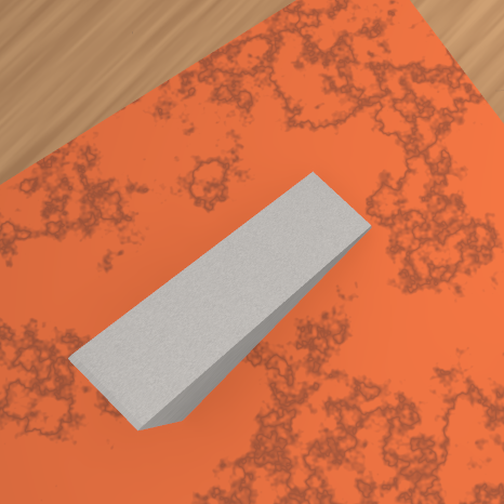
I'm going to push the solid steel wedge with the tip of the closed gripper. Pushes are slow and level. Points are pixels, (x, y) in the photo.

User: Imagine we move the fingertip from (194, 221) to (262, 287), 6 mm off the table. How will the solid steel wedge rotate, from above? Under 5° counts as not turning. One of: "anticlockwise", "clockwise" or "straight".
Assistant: clockwise
